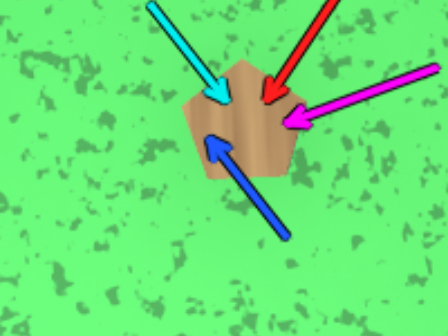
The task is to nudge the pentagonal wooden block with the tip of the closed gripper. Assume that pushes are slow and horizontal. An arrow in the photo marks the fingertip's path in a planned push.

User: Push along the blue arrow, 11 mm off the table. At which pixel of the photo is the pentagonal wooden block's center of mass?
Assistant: [246, 125]

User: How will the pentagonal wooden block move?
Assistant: It slides, and turns clockwise by about 35° (seen from above).
